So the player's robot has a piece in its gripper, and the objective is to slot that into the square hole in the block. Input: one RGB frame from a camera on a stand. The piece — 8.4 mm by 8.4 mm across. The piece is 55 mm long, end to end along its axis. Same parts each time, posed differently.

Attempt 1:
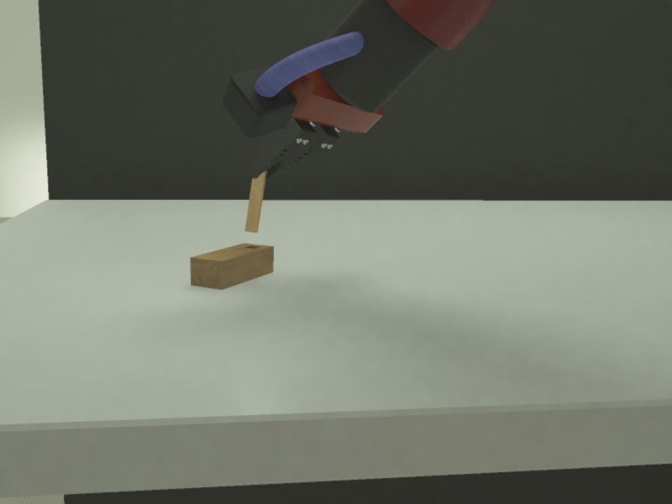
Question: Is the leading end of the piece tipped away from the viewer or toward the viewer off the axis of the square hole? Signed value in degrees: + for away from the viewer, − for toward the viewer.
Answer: -3.1
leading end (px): [251, 231]

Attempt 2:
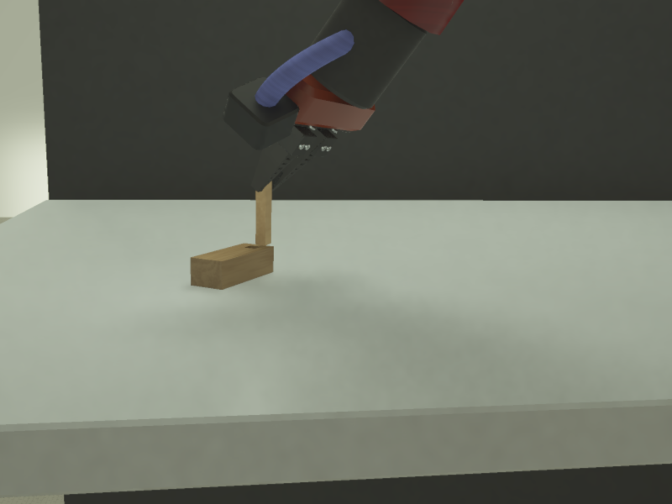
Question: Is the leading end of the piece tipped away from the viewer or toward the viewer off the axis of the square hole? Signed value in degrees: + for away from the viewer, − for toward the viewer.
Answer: 5.7
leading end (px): [263, 243]

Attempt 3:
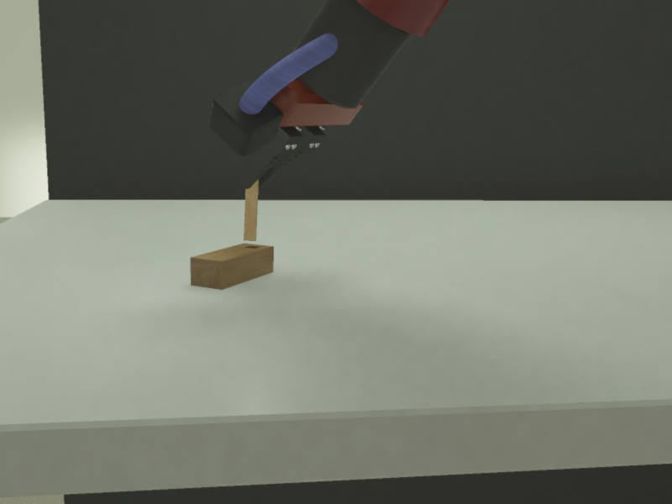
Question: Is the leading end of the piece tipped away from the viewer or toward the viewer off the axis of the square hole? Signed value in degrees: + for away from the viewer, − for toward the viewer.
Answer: -11.2
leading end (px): [249, 240]

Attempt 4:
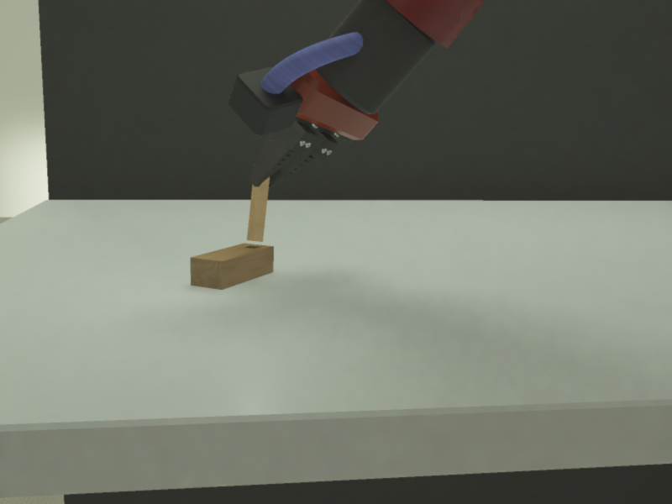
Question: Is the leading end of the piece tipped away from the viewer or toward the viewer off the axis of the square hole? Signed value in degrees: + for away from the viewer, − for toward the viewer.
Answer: -9.6
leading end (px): [254, 241]

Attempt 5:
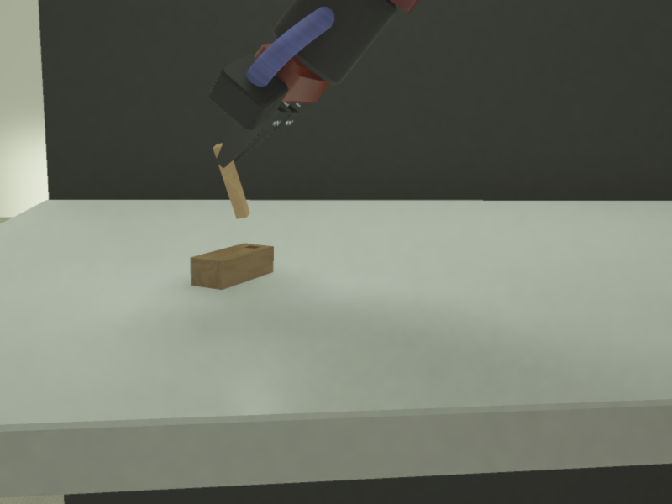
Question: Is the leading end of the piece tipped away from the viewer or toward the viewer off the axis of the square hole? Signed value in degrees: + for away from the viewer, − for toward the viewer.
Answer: 12.0
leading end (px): [243, 215]

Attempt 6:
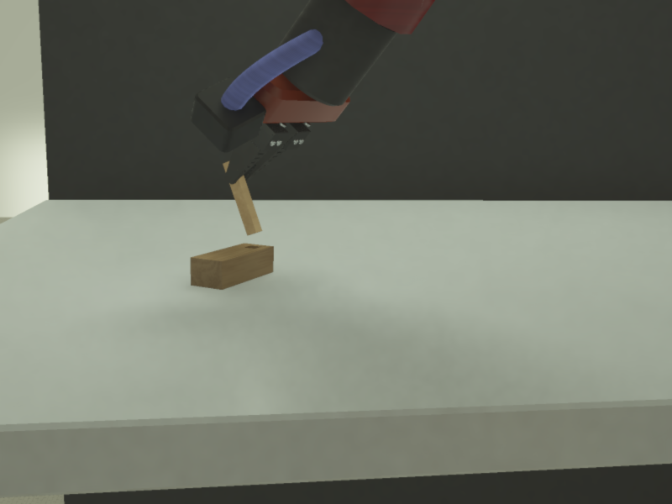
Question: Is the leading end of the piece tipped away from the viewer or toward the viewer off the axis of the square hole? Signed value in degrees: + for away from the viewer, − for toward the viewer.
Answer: -10.7
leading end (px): [254, 233]

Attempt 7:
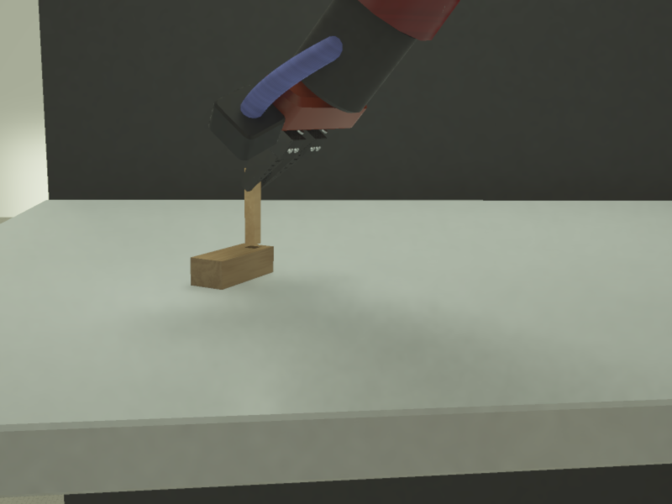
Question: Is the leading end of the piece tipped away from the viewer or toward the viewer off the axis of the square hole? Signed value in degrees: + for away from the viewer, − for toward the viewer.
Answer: 0.0
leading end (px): [252, 243]

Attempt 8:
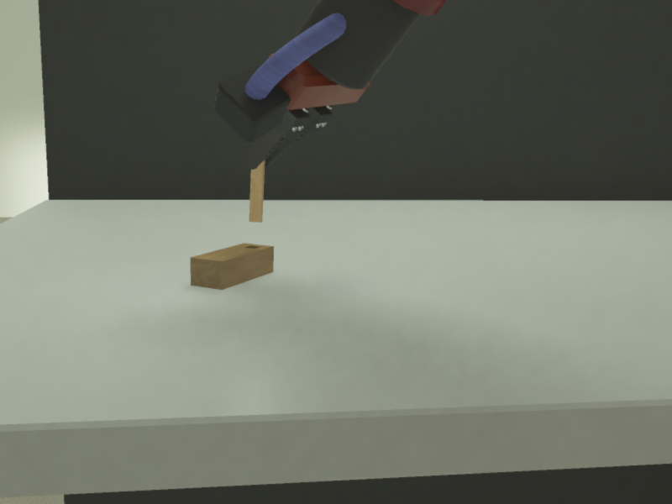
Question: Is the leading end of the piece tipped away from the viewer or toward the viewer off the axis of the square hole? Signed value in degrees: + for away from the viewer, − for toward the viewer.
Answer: -5.3
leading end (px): [255, 221]
